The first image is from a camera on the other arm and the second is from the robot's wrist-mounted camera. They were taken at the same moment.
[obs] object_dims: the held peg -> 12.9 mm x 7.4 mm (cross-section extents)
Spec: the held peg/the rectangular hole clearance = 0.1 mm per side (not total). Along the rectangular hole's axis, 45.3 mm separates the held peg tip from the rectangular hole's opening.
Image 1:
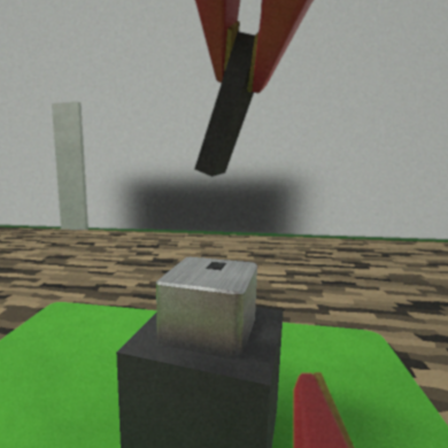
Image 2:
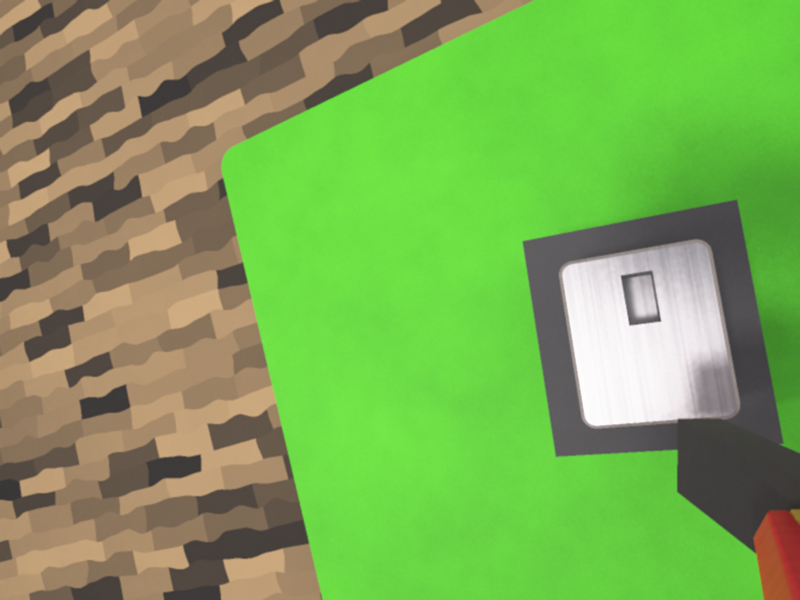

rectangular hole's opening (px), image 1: (216, 265)
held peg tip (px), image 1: (210, 171)
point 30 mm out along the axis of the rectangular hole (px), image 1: (217, 203)
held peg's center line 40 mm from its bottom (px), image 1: (249, 53)
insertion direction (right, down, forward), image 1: [0.02, 0.98, 0.22]
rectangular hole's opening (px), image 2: (640, 298)
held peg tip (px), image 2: (698, 455)
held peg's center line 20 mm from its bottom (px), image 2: (770, 498)
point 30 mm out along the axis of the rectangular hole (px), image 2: (643, 292)
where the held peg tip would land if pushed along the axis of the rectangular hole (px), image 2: (678, 415)
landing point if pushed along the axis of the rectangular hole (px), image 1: (208, 287)

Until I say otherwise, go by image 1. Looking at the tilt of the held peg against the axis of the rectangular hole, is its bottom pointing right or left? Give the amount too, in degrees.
left, 18 degrees

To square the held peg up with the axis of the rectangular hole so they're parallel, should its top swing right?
no

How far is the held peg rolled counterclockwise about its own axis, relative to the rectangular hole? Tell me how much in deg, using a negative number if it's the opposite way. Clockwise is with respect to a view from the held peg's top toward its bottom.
-8

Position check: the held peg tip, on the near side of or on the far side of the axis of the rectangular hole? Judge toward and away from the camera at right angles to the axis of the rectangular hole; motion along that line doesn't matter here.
near side

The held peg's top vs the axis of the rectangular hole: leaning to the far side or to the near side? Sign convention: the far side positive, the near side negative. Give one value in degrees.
-12

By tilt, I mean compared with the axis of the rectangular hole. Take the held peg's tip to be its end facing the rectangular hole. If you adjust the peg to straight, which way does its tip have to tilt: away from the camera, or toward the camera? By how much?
Toward the camera, 12 degrees

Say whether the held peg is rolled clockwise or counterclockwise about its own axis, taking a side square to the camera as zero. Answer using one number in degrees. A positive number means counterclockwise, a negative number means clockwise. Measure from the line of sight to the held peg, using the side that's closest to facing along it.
-20
